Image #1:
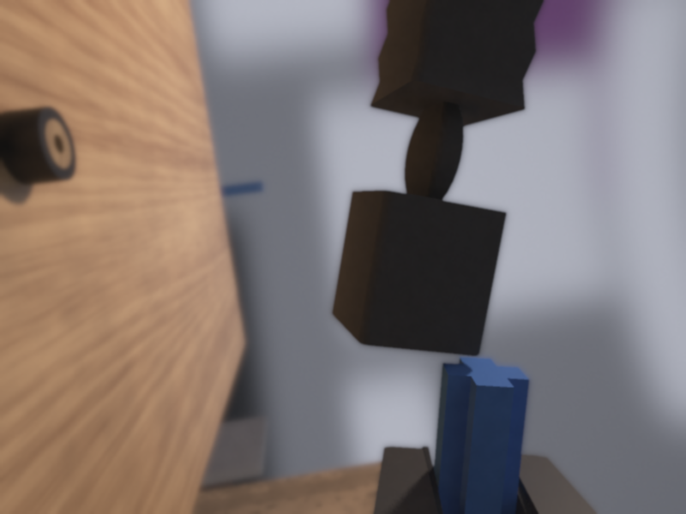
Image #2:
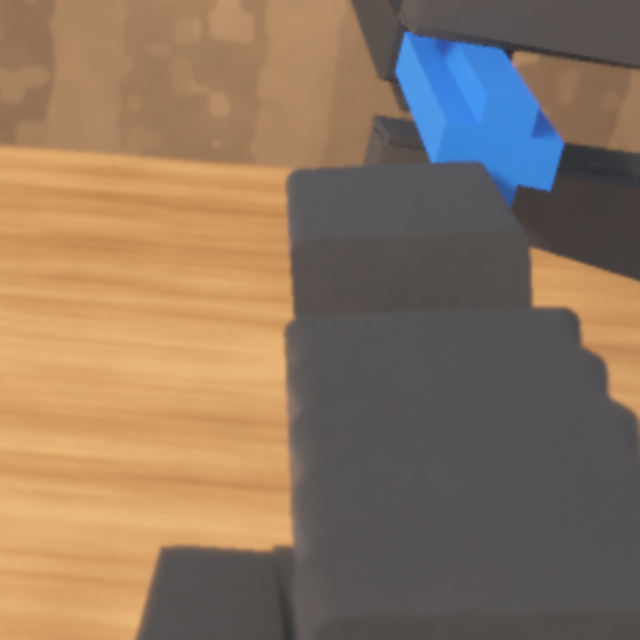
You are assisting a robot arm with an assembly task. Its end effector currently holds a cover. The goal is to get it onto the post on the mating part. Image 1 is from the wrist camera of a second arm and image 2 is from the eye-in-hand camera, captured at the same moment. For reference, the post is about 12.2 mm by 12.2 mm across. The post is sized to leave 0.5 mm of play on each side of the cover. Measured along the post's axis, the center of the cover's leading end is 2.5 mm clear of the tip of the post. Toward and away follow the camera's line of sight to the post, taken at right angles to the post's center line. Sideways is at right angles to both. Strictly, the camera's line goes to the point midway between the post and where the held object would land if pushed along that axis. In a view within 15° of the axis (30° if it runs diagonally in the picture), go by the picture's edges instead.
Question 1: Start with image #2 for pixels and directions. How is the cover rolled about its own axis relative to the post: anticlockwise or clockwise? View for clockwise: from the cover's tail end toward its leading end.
Anticlockwise

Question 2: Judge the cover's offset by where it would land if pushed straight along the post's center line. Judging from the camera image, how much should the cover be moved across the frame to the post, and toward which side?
14.1 mm toward the right

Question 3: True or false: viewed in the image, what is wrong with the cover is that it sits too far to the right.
False

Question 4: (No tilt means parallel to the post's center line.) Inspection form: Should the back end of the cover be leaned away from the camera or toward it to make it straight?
The back end should be leaned 7° away from the camera.

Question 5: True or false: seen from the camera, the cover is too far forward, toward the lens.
False
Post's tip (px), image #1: (484, 370)
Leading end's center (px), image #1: (399, 333)
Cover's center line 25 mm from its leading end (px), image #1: (425, 189)
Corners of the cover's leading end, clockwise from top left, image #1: (329, 313), (429, 325), (483, 357), (359, 345)
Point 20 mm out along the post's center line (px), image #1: (496, 242)
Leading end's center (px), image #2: (390, 260)
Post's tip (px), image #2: (498, 155)
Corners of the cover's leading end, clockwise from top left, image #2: (284, 168), (487, 158), (496, 352), (296, 358)
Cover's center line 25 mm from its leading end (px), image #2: (416, 357)
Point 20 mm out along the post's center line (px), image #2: (543, 241)
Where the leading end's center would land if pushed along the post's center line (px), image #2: (387, 249)
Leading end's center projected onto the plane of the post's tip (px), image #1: (398, 348)

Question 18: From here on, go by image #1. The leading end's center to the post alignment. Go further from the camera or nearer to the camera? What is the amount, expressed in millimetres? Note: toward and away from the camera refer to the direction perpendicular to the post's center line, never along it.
Nearer, 6.1 mm

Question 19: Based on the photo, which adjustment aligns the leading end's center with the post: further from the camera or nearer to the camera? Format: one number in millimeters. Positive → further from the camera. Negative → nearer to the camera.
-6.1
